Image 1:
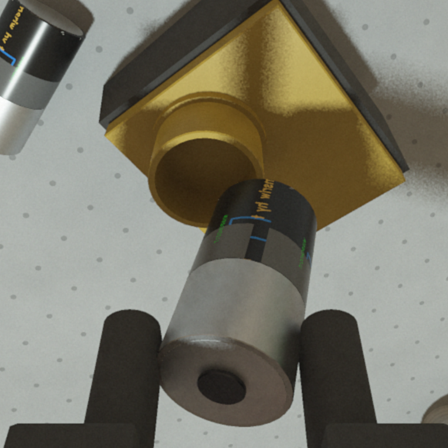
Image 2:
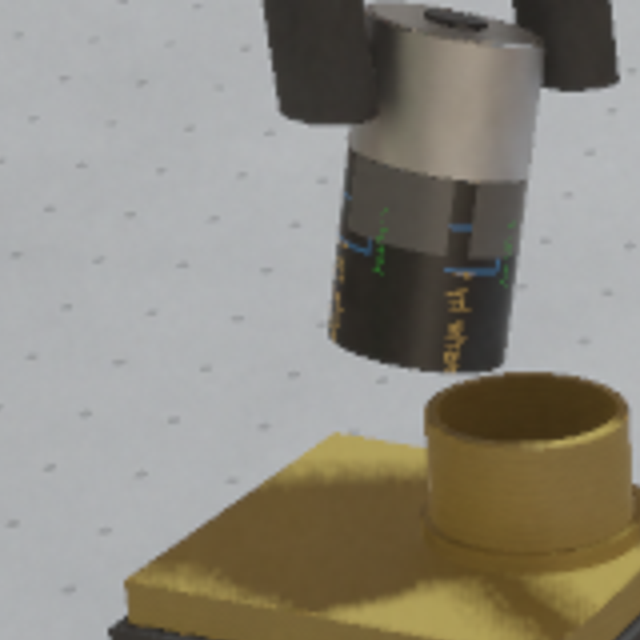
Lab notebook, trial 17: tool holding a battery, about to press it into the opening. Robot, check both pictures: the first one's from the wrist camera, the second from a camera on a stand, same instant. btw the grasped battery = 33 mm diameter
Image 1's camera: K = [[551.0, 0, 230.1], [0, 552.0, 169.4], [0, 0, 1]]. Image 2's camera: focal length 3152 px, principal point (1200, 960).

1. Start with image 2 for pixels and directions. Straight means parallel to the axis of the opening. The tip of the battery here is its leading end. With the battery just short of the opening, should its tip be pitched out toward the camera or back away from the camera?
Back away from the camera

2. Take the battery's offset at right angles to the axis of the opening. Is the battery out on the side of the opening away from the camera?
No

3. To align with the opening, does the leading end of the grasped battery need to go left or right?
Right

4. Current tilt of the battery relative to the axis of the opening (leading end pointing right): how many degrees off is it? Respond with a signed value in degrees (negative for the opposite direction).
-10.4
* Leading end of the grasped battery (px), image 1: (265, 220)
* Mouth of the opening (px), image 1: (205, 182)
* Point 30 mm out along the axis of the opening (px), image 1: (201, 240)
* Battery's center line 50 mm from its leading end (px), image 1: (232, 346)
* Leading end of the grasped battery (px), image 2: (416, 348)
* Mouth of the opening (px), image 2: (527, 408)
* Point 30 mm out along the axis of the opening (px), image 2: (518, 259)
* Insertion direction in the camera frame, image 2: [-0.06, 0.85, 0.52]
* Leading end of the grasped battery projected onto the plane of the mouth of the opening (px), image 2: (421, 417)
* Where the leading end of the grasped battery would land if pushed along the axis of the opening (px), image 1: (263, 195)
